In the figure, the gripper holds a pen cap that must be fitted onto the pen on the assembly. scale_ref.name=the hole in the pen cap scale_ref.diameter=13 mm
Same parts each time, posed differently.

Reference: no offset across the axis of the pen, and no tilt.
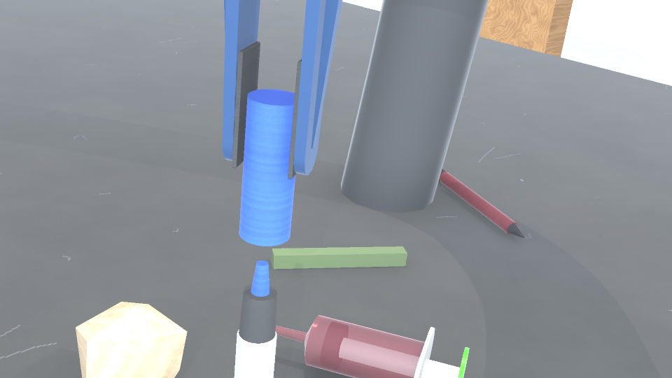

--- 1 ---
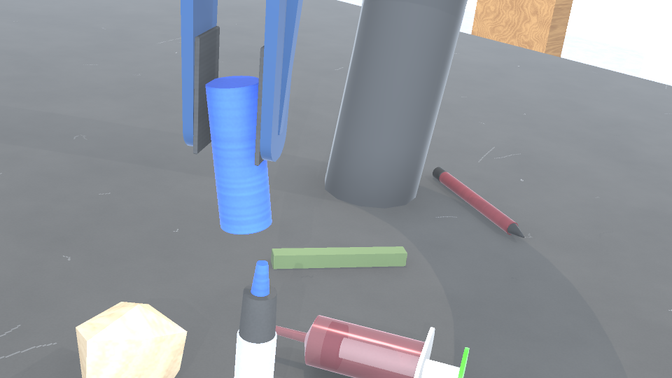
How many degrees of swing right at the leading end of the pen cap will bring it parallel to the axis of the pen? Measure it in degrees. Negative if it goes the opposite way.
-8
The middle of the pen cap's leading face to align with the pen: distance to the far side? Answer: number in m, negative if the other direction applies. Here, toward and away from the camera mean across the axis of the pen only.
+0.0003

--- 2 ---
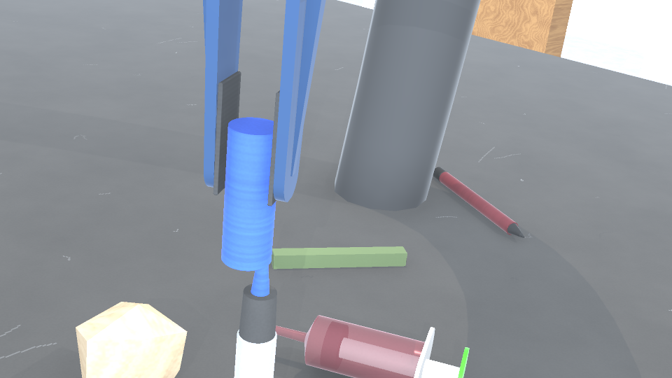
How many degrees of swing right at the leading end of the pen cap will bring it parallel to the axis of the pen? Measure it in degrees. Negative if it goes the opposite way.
0
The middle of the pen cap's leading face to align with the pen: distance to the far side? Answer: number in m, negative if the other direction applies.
-0.0016

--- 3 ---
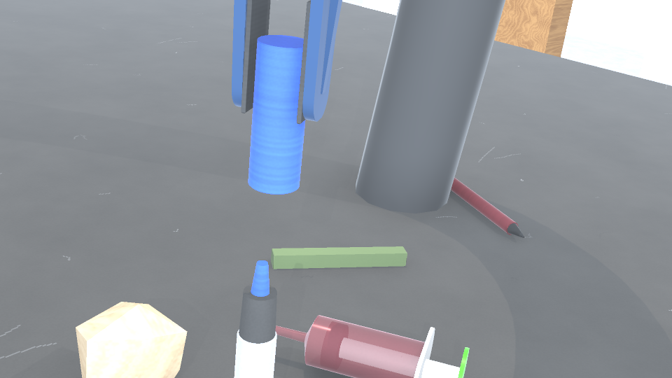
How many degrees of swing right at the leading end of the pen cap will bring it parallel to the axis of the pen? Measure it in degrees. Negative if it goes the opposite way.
0
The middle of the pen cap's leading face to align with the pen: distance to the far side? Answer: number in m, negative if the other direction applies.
-0.0044

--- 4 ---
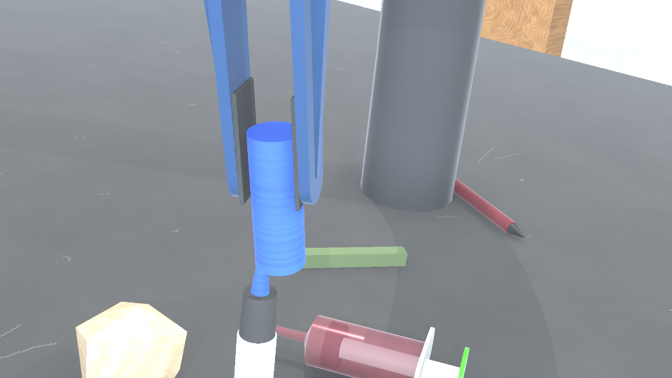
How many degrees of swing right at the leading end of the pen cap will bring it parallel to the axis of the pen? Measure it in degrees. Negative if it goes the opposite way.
-7
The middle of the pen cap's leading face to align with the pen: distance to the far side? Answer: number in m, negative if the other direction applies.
+0.0011

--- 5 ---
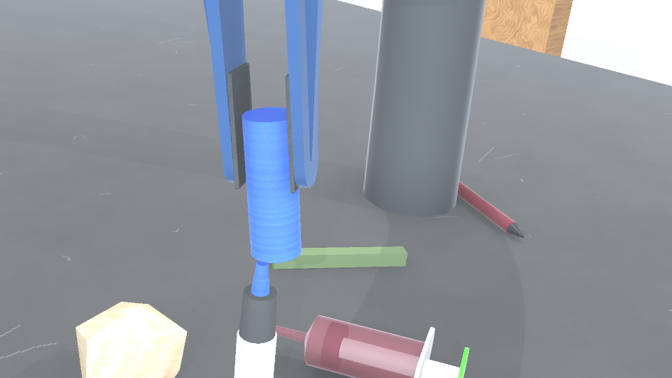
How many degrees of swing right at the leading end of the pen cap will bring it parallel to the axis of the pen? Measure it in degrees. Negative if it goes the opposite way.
-7
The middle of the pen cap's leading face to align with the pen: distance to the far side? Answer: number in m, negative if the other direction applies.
+0.0009

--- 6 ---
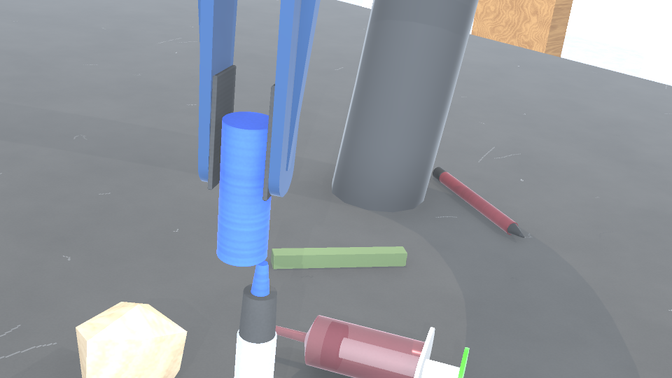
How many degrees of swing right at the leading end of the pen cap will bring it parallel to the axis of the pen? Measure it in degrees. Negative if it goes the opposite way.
0
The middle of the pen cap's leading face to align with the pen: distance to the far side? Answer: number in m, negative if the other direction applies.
-0.0006

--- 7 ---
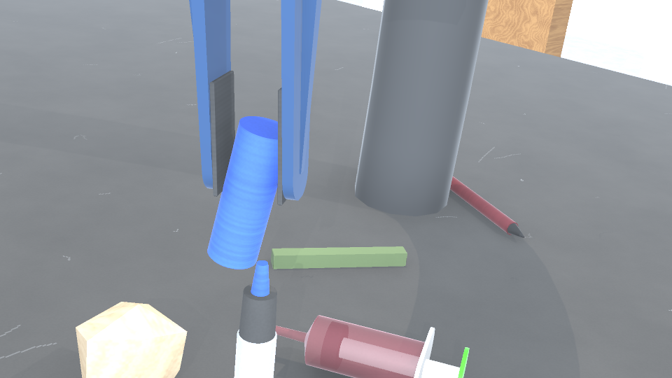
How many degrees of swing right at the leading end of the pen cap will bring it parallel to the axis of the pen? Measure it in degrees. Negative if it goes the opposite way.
+10
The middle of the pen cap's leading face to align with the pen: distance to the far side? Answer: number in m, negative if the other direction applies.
-0.0010
